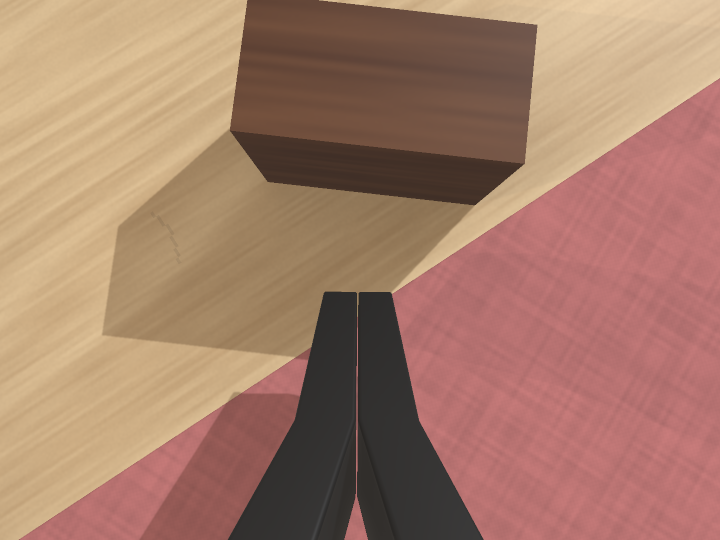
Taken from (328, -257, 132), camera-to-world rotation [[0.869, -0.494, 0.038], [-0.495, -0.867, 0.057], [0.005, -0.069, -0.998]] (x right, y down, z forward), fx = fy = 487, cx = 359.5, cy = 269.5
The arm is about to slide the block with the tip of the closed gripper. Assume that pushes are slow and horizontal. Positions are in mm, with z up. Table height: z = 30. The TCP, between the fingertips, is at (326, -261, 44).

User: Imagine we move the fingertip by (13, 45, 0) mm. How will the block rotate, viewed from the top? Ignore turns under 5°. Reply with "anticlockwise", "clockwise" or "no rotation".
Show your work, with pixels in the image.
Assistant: The push goes from (357, 331) to (296, 84).
In the image, it goes mostly up.
The center of mass is at (380, 116).
The push's line passes left of the center of mass.
Pushing up, left of the center of mass, turns it clockwise.
Answer: clockwise

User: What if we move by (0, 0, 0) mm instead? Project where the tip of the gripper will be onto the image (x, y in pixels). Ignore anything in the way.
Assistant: (358, 330)
